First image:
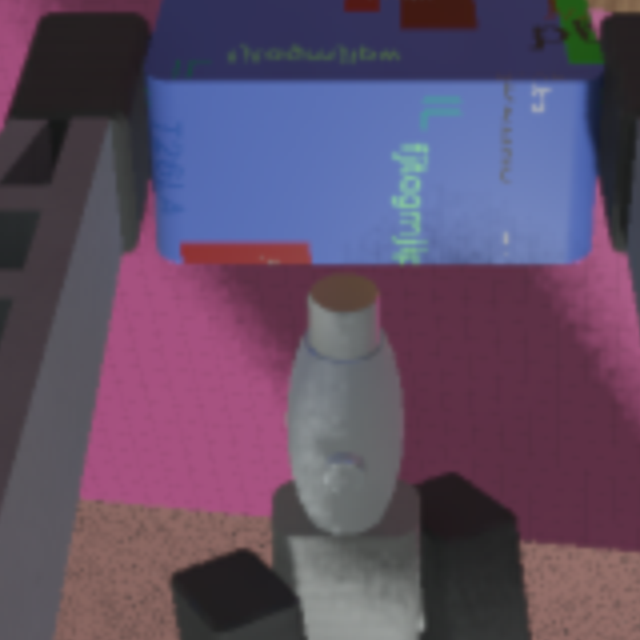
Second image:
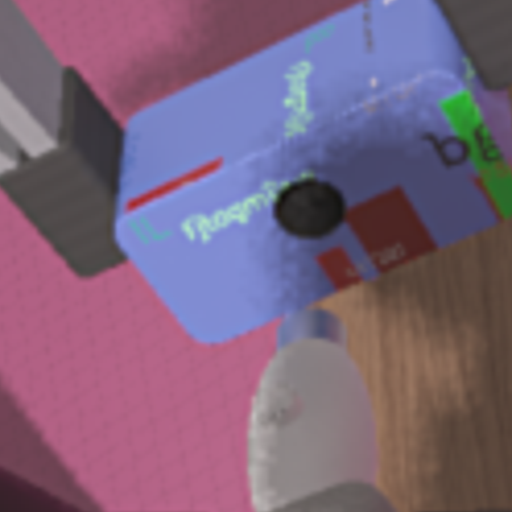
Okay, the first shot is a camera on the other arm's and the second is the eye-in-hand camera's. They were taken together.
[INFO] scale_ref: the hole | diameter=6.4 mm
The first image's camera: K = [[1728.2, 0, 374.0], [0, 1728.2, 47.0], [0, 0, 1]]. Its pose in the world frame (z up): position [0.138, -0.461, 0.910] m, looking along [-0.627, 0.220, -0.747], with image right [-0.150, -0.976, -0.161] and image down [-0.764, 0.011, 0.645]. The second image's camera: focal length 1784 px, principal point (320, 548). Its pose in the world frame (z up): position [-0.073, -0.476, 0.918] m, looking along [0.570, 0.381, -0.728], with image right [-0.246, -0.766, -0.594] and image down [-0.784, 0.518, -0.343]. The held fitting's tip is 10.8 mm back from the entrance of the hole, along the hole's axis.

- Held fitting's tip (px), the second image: (311, 333)
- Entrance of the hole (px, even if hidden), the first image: (372, 214)
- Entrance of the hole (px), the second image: (309, 209)
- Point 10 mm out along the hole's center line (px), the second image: (310, 280)
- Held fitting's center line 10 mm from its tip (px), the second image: (312, 412)
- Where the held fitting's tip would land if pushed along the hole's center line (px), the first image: (343, 185)
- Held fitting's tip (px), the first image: (344, 292)
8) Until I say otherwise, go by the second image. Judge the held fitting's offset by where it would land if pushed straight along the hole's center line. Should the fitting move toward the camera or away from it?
toward
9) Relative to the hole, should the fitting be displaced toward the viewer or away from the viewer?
Toward the viewer
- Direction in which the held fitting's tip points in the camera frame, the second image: [-0.01, -0.73, 0.68]
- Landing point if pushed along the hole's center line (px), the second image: (310, 256)
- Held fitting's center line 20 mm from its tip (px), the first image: (345, 474)
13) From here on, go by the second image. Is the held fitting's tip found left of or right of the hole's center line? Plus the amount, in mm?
0.0 mm
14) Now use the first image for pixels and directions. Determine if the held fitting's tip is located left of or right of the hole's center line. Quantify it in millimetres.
2.4 mm left
